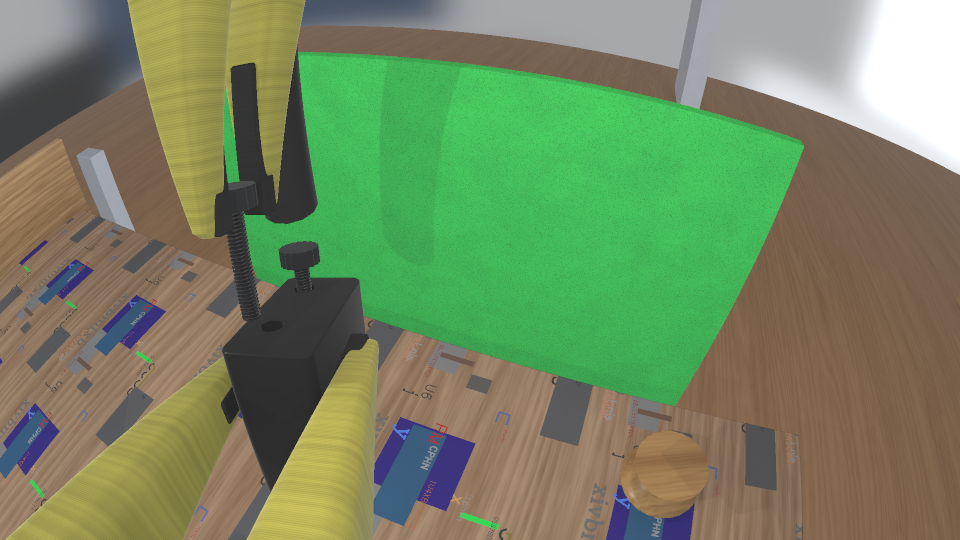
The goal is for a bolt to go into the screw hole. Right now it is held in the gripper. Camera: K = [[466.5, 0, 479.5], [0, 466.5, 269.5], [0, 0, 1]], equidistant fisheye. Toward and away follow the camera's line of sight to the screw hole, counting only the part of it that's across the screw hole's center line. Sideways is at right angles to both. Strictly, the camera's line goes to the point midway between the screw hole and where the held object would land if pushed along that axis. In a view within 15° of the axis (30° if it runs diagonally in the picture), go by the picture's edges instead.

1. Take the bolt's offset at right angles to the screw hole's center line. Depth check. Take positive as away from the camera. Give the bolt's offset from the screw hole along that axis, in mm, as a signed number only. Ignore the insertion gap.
-5.4

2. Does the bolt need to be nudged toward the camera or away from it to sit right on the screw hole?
Away from it

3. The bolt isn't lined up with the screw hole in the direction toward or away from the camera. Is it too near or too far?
Too near

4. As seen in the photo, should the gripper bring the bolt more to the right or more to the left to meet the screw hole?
It should bring it more to the right.

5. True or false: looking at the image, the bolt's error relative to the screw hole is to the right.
False

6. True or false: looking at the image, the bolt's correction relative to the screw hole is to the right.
True
